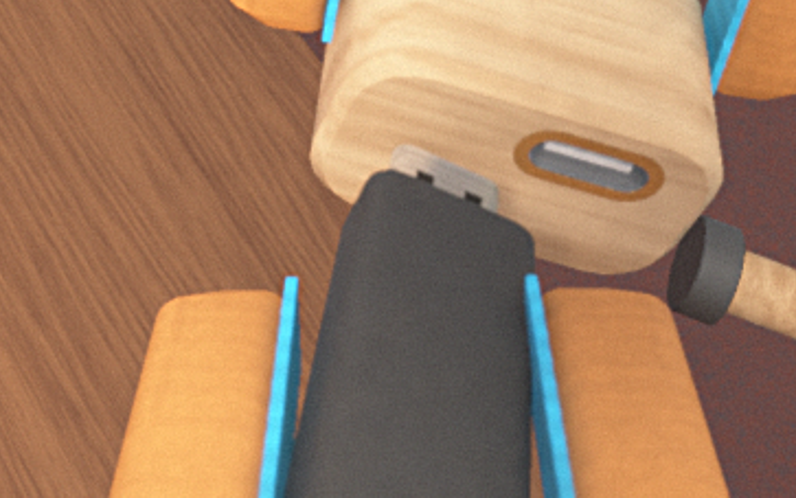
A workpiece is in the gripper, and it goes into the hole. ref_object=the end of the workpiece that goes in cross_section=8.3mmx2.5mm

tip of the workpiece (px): (444, 173)
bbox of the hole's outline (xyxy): [528, 141, 648, 191]
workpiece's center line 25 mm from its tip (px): (414, 432)
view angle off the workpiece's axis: 34°
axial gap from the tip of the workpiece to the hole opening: 2 mm
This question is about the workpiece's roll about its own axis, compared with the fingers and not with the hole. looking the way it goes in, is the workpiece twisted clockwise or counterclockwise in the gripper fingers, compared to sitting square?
clockwise
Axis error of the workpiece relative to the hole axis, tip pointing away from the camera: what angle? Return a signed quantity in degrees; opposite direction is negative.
17
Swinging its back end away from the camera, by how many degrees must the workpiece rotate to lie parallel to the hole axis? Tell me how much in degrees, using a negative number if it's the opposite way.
17
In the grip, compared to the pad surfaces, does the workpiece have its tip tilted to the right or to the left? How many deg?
right, 6°
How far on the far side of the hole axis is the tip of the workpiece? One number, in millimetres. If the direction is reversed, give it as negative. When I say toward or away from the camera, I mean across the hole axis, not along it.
-1
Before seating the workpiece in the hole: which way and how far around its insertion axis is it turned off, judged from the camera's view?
clockwise 3°
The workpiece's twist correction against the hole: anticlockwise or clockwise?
The twist correction is anticlockwise.
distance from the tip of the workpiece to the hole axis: 10 mm
